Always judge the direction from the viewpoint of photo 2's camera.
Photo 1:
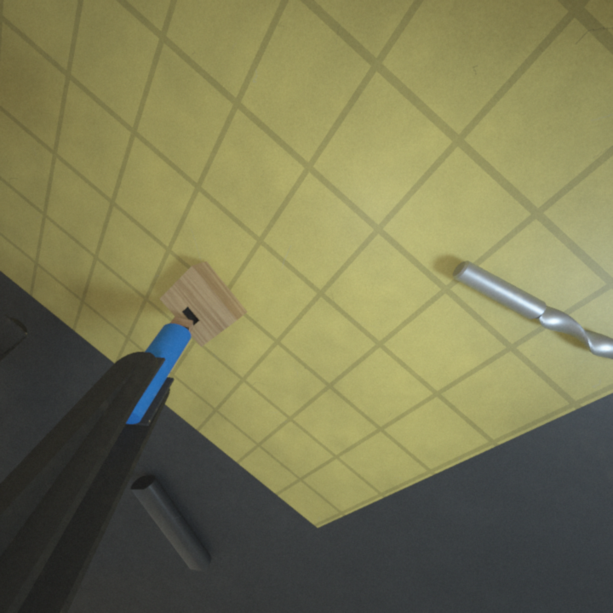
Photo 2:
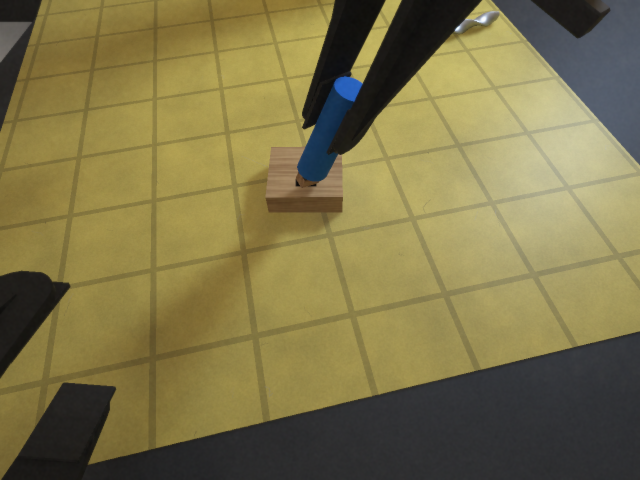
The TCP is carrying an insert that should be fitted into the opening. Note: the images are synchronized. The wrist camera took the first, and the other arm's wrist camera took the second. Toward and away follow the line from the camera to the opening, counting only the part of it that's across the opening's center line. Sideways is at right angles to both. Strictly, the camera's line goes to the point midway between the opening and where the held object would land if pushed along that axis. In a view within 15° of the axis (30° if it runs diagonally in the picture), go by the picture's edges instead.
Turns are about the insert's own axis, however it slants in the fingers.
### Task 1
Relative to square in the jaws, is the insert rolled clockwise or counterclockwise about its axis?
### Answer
Clockwise

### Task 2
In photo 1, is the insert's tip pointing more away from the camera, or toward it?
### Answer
Away

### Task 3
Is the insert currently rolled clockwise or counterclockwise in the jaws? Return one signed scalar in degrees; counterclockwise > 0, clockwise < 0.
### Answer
-12
